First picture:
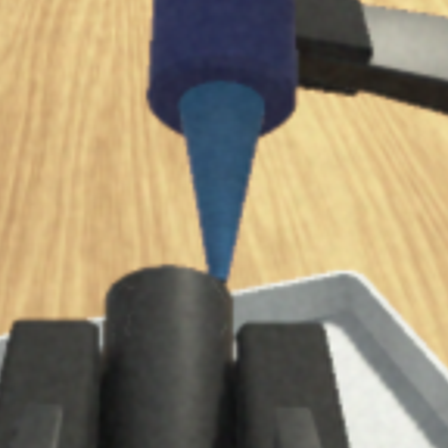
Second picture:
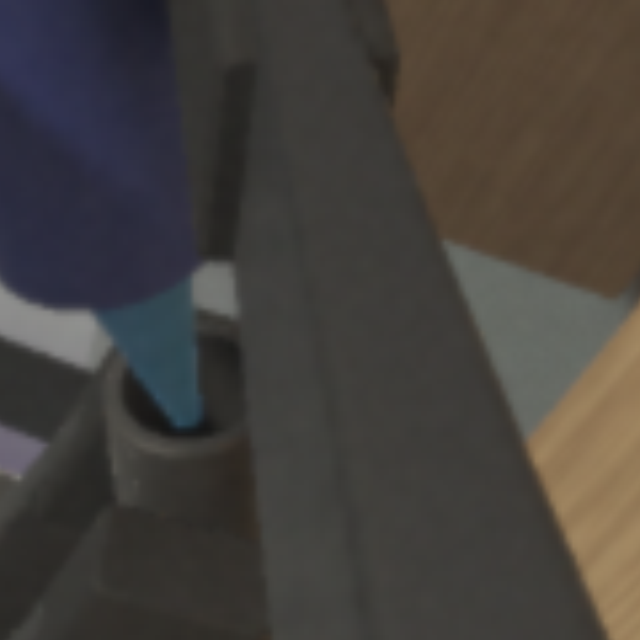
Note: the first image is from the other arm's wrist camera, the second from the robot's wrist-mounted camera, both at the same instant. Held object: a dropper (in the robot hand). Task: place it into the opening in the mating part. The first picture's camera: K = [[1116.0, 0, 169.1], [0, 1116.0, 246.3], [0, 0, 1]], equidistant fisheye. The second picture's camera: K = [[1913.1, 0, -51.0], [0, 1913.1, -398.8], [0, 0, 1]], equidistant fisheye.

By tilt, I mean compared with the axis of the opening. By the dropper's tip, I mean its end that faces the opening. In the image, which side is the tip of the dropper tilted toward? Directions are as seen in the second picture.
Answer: Right

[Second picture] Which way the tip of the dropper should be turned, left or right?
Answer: It should be turned to the left.

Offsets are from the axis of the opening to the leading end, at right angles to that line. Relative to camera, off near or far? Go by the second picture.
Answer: Near

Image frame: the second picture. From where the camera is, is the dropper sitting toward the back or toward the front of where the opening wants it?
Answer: front
